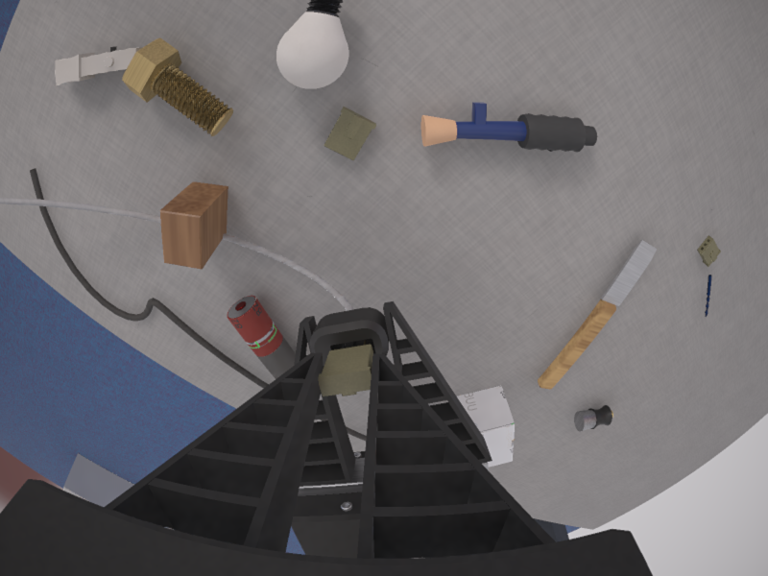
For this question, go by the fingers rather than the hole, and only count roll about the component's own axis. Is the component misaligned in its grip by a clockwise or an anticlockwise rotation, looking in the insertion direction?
Anticlockwise
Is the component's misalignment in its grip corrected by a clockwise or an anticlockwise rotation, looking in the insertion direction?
Clockwise
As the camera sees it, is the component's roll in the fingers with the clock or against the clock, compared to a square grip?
against the clock
